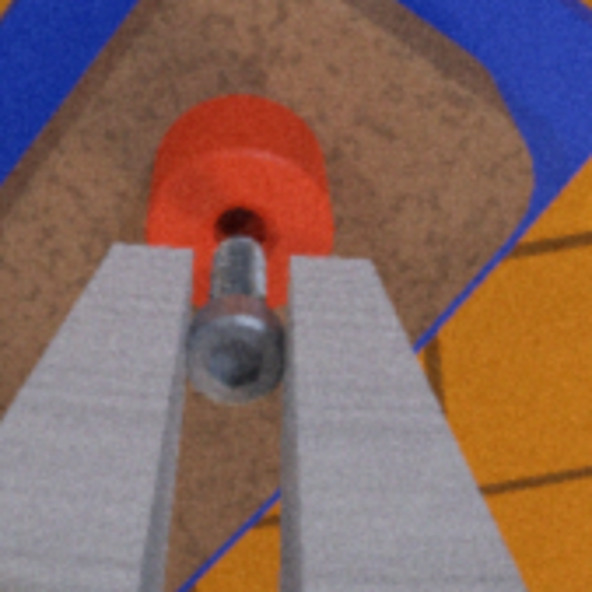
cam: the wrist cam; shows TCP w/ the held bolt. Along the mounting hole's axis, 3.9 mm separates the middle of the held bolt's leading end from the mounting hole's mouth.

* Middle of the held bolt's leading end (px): (239, 260)
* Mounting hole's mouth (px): (239, 236)
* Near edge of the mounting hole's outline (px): (239, 212)
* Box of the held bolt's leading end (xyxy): [212, 235, 265, 285]
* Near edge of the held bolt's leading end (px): (239, 235)
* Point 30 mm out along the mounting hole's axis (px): (241, 475)
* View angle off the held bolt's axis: 19°
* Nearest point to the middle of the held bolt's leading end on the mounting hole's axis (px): (239, 260)
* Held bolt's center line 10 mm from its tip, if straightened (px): (239, 330)
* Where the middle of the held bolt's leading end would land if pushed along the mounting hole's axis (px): (238, 236)
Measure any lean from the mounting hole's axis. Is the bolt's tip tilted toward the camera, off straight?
No.
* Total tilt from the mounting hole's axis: 9°
